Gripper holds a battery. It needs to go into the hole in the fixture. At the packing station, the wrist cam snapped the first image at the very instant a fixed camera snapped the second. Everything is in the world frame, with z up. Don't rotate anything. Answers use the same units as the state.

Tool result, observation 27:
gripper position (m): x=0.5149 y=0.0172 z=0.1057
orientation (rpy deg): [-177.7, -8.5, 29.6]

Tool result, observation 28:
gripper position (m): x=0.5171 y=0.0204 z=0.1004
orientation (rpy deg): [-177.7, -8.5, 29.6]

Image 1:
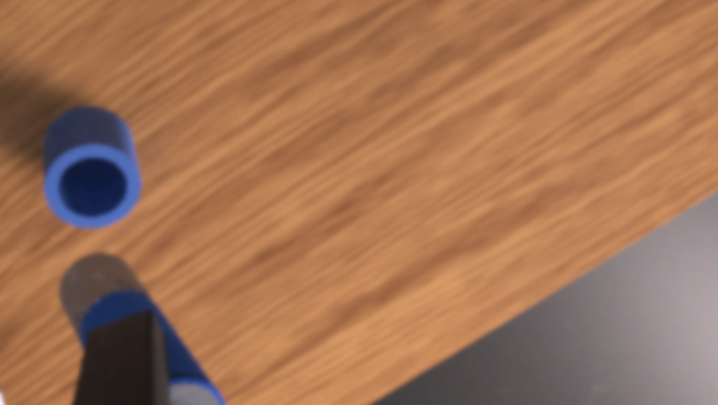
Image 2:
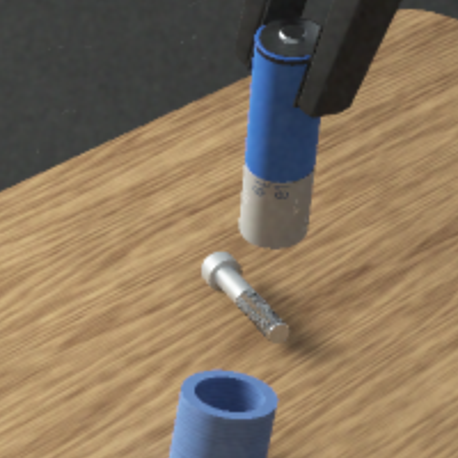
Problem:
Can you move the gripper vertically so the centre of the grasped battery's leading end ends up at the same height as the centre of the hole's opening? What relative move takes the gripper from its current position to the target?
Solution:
x=0.0000 y=0.0000 z=-0.0433
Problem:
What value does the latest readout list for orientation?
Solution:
[-177.7, -8.5, 29.6]
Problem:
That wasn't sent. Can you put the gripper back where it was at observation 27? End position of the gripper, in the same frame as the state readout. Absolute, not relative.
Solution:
x=0.5149 y=0.0172 z=0.1057
